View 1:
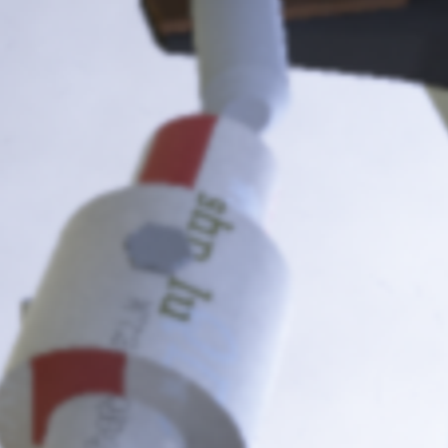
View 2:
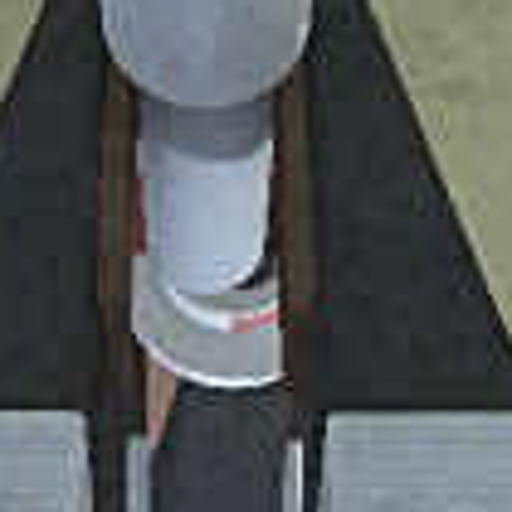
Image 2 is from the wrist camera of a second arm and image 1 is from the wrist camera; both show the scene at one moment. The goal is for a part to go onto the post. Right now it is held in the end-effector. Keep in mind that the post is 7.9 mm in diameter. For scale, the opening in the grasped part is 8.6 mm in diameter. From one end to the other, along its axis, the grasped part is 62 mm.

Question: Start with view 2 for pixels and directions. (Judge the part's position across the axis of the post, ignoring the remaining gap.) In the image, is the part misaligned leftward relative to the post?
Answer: No
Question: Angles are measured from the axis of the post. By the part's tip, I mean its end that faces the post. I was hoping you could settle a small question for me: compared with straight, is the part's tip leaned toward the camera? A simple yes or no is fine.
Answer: Yes
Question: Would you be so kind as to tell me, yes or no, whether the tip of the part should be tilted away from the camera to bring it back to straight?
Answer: Yes
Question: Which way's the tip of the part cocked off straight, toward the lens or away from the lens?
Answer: Toward
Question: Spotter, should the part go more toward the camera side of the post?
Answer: Yes
